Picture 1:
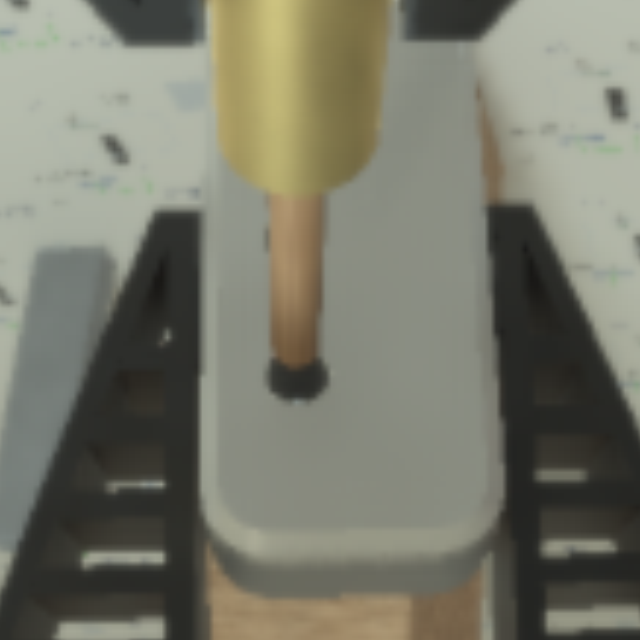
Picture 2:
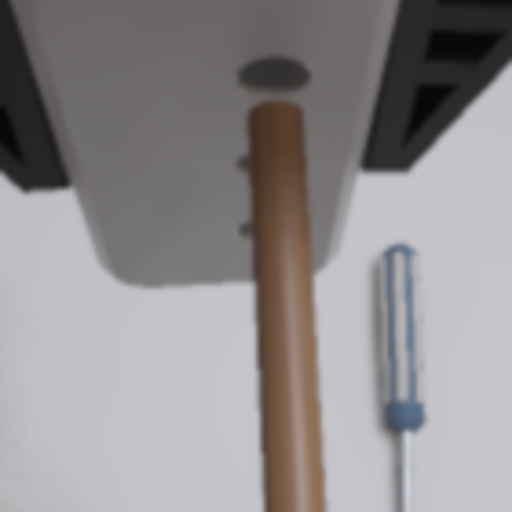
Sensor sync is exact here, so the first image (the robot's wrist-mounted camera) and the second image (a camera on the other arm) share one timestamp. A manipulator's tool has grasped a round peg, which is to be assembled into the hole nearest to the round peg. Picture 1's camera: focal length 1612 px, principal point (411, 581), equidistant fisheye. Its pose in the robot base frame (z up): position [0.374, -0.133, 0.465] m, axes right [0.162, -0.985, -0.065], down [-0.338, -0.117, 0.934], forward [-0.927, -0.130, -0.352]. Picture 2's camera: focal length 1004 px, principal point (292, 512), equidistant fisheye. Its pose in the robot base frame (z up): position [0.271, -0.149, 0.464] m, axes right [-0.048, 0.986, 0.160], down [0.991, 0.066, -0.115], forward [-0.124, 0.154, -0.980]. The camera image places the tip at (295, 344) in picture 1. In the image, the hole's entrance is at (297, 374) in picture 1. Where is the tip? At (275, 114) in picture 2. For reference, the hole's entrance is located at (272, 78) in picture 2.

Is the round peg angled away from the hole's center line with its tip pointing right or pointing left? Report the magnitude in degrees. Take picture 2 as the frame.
right, 1°

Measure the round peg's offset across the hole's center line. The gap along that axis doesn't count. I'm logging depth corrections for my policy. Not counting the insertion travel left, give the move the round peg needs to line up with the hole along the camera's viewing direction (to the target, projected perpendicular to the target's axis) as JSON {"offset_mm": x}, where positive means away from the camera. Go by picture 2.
{"offset_mm": -2.2}
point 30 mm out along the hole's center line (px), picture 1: (293, 232)
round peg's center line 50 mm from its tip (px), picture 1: (299, 62)
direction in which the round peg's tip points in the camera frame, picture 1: [-0.07, 0.31, 0.95]
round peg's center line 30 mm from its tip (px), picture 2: (291, 432)
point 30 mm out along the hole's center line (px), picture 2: (296, 393)
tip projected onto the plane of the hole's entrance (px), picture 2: (273, 91)
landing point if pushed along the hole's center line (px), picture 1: (296, 355)
